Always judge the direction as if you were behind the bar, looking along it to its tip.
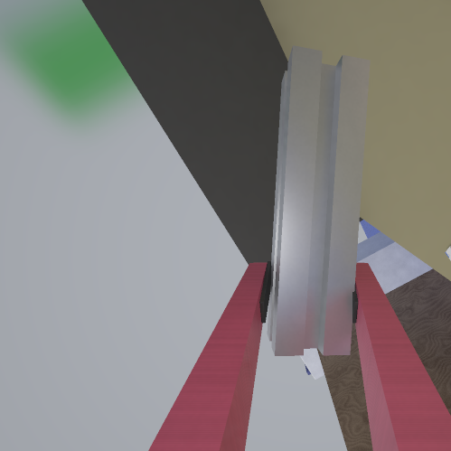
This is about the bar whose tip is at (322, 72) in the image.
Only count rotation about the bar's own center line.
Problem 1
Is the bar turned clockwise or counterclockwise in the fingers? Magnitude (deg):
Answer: clockwise, 12°
